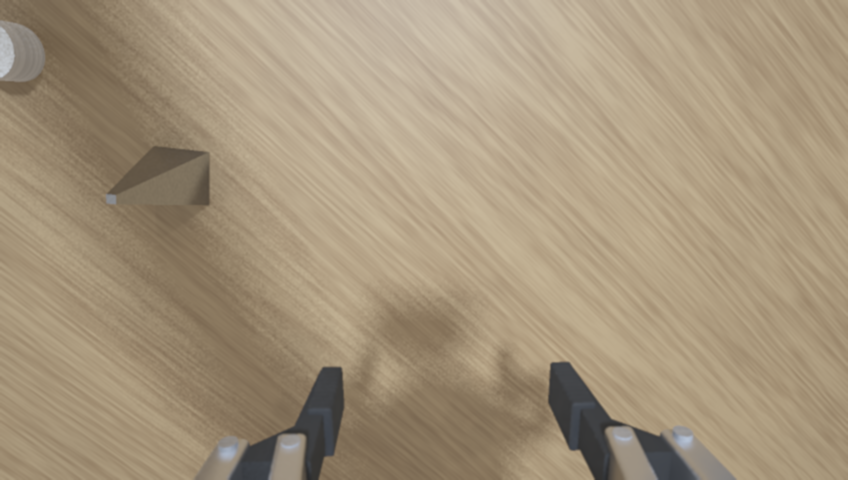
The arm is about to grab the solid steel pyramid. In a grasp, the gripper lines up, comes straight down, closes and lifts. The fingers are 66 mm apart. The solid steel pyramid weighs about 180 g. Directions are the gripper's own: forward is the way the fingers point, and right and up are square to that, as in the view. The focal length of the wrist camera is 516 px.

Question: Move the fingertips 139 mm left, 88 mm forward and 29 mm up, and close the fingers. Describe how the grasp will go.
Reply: The fingers miss it, and close on air.

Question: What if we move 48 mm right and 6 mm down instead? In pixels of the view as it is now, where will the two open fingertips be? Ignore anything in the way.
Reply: (494, 401) and (694, 397)

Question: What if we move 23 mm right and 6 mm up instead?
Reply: (414, 369) and (620, 365)

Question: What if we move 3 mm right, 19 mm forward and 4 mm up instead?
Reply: (359, 347) and (545, 343)

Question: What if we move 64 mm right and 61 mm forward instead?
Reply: (507, 309) and (656, 306)

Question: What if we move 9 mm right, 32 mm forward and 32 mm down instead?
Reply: (381, 416) and (546, 412)

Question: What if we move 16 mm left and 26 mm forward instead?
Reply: (308, 350) and (487, 347)

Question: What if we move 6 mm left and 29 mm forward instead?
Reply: (337, 346) and (513, 343)
